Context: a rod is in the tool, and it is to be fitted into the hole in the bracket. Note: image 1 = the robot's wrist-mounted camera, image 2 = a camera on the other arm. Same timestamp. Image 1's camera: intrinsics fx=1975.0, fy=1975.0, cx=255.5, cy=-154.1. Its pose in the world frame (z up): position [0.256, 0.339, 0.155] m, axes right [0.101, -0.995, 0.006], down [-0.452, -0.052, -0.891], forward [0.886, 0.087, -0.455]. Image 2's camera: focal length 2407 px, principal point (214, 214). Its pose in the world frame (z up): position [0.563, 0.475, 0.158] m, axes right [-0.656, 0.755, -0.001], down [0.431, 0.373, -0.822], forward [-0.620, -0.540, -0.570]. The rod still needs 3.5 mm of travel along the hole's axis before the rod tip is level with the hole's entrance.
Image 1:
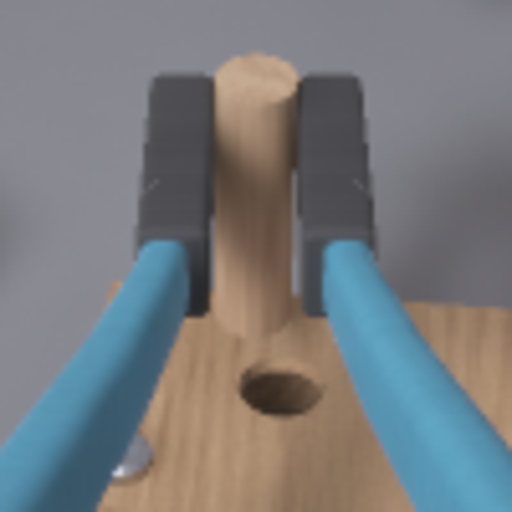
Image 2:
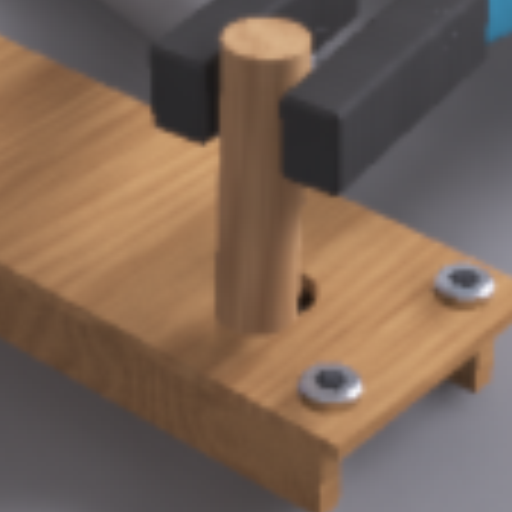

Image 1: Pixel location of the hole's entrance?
(281, 386)

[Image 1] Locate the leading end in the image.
(253, 310)

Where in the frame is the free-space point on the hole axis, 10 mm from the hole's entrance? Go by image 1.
(282, 310)

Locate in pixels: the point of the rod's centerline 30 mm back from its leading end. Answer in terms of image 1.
(256, 81)

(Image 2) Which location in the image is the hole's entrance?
(274, 292)

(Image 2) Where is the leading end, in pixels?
(255, 312)

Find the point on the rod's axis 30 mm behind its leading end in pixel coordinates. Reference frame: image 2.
(266, 41)

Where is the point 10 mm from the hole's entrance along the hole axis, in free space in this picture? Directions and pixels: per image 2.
(275, 211)

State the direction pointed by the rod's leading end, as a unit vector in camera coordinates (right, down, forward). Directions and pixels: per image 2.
[-0.02, 0.85, 0.53]

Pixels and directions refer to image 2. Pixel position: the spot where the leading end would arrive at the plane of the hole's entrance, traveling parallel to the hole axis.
(255, 340)

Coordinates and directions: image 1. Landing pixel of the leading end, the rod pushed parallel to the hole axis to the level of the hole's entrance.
(252, 335)

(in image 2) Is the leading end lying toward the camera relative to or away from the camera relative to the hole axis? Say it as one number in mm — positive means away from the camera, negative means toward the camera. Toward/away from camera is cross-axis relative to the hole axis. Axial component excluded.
-8

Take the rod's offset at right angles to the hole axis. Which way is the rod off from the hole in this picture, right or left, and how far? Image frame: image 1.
Left, 3 mm

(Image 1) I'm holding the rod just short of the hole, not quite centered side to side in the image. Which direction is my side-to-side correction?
Rightward.
